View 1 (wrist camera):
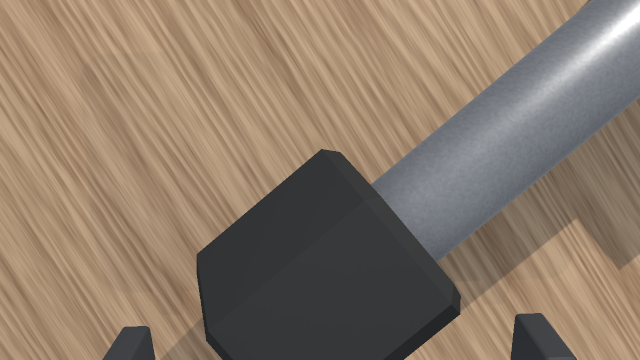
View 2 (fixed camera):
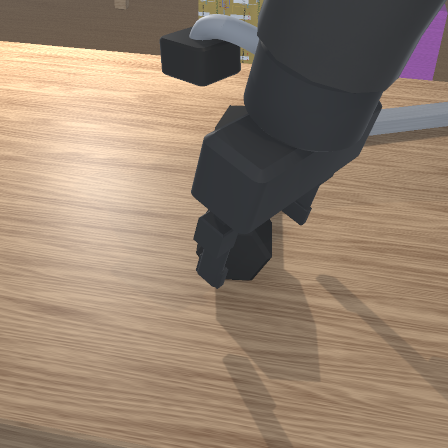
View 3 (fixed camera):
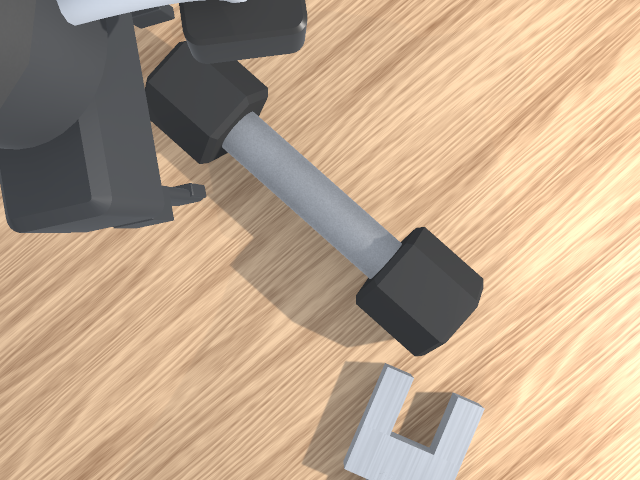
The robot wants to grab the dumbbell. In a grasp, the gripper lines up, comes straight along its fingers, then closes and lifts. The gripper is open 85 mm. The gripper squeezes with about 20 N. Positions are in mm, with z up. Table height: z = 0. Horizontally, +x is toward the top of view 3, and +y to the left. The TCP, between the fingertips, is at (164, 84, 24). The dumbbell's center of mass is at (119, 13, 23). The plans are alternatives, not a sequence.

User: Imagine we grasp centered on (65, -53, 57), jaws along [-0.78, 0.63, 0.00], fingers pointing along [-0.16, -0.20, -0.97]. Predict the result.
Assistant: The fingers miss it, and close on air.

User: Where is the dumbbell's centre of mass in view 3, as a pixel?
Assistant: (311, 195)

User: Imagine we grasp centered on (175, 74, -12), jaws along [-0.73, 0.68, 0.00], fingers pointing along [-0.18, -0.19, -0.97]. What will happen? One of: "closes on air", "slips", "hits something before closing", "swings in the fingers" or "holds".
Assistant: hits something before closing
